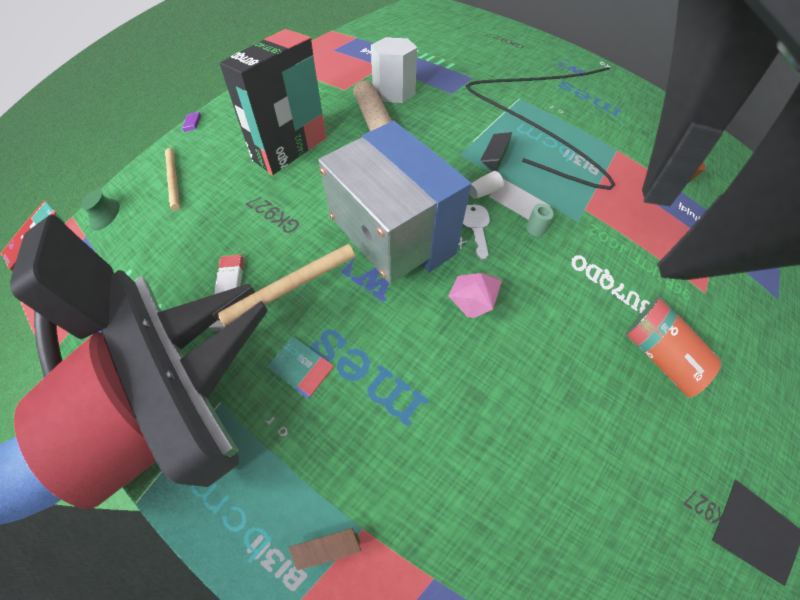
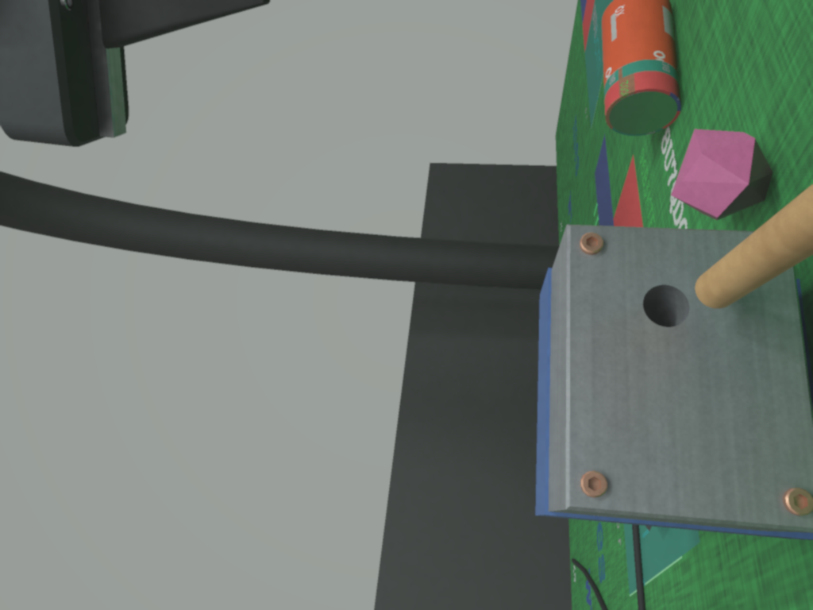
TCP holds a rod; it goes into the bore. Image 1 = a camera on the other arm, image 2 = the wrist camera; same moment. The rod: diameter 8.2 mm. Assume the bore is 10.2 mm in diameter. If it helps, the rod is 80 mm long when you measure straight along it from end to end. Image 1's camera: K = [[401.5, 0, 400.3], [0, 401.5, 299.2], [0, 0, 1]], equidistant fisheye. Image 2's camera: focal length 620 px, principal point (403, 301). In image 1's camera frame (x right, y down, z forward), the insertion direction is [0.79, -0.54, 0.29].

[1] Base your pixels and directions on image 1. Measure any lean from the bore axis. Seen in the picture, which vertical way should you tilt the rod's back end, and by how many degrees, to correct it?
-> Down, 4.7°
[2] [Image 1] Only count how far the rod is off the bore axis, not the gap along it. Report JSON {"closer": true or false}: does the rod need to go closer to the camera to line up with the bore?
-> {"closer": true}
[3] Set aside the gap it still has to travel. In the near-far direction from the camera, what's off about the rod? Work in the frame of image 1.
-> It's too far from the camera.
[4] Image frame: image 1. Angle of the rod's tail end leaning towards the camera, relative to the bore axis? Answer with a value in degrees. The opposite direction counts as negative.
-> -2.4
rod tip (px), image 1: (351, 250)
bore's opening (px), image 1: (367, 233)
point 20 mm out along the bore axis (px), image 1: (336, 252)
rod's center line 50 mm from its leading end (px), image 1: (270, 293)
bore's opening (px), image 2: (666, 305)
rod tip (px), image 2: (715, 290)
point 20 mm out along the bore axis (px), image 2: (696, 272)
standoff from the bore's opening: 10.8 mm
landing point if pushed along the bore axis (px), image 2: (697, 306)
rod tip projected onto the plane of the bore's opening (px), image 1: (367, 240)
